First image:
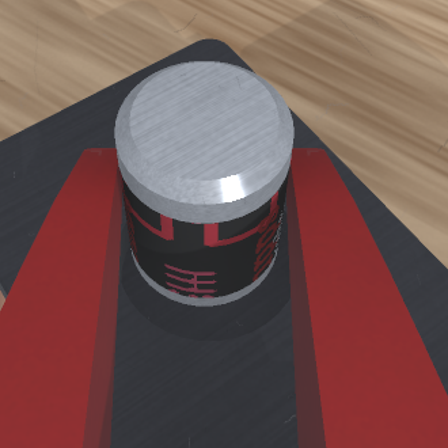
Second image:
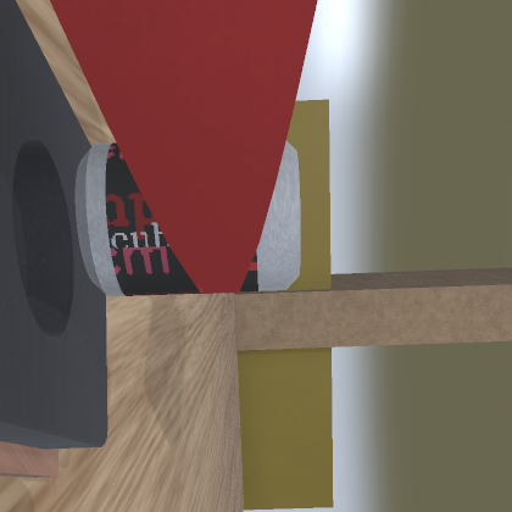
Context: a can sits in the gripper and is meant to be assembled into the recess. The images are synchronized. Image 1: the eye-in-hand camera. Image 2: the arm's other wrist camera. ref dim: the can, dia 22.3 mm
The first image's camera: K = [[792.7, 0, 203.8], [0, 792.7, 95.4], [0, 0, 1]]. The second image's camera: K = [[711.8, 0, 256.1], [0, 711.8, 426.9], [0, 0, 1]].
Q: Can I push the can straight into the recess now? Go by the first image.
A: Yes. It's lined up and straight, so push it straight in.
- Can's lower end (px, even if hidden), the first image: [204, 243]
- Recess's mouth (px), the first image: [209, 251]
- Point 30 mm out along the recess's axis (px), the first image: [210, 143]
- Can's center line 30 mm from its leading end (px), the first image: [204, 124]
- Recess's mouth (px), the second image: [47, 241]
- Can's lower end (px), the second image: [91, 222]
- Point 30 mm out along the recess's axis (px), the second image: [241, 233]
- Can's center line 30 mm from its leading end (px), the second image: [288, 215]
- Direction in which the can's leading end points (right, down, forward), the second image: [-1.00, 0.03, 0.02]
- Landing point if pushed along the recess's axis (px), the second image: [44, 224]
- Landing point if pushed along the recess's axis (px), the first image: [204, 265]
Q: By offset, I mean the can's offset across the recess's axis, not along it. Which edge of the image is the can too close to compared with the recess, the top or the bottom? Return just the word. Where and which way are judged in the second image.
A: top
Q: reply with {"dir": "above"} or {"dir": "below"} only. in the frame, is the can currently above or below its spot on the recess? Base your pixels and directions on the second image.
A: {"dir": "above"}
